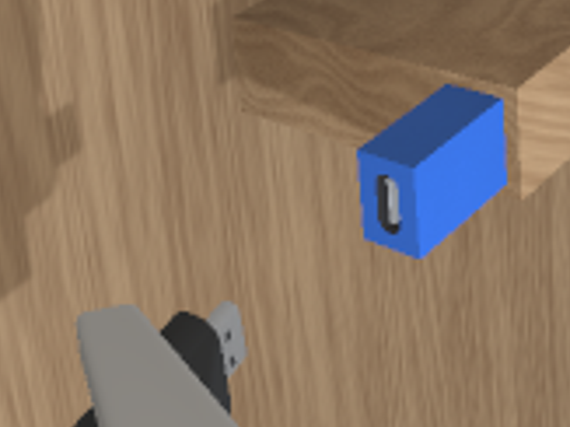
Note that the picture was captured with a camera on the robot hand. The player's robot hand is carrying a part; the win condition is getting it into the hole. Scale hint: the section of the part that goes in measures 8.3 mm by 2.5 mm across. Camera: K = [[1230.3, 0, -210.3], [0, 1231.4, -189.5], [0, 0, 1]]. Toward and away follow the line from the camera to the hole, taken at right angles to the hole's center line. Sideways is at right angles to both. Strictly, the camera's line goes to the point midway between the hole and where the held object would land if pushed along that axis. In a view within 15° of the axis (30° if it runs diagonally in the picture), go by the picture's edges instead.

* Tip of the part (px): (234, 328)
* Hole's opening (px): (388, 204)
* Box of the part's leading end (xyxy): [222, 299, 247, 357]
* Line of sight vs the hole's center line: 43°
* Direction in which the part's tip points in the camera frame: [0.73, -0.35, 0.59]
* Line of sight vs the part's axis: 52°
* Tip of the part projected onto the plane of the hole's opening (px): (388, 204)
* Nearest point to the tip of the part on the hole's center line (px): (234, 327)
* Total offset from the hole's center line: 0.1 mm
